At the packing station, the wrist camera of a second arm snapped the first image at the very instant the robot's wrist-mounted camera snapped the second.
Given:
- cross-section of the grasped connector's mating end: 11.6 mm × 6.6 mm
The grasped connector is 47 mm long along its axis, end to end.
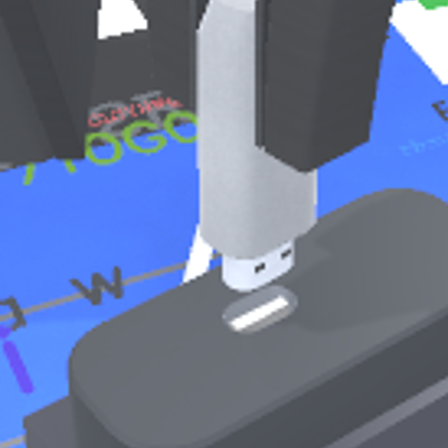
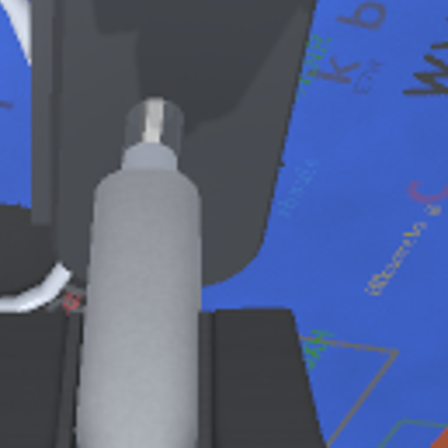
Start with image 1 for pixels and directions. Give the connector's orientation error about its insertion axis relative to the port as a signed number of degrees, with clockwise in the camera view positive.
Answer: -7°
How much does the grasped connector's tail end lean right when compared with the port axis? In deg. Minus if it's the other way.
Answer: 0
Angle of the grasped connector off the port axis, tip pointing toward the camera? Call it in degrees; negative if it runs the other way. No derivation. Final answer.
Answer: 7
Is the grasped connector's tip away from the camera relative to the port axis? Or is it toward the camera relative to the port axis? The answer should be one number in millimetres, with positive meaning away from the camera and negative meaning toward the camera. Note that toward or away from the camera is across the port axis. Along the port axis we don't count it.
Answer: 0.6
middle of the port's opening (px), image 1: (260, 309)
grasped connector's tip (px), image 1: (257, 271)
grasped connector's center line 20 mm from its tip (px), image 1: (258, 158)
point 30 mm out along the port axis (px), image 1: (261, 156)
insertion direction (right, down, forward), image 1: [-0.05, 0.81, 0.58]
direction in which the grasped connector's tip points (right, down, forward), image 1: [-0.05, 0.87, 0.48]
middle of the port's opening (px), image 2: (153, 135)
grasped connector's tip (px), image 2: (151, 177)
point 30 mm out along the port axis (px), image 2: (169, 326)
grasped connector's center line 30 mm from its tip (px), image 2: (142, 367)
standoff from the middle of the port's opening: 7.3 mm
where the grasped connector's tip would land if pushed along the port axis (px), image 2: (147, 135)
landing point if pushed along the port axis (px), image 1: (257, 306)
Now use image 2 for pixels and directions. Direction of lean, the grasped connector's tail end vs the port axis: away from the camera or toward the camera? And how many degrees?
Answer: toward, 5°
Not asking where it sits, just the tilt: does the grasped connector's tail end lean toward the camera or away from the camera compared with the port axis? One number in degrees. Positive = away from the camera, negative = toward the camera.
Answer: -5
